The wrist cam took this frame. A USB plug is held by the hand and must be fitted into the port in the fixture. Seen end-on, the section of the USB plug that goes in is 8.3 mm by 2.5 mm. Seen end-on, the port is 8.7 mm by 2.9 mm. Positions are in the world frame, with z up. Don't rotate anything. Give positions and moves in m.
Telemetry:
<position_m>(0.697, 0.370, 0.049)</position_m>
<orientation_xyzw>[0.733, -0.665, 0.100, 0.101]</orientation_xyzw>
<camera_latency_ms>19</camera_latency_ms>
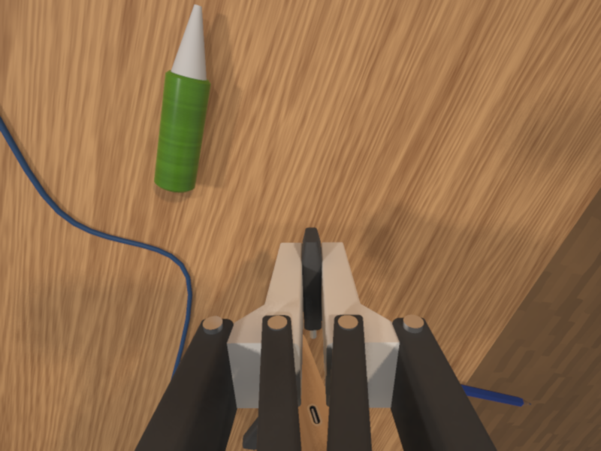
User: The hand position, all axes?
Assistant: (0.697, 0.370, 0.049)
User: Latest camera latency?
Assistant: 19 ms
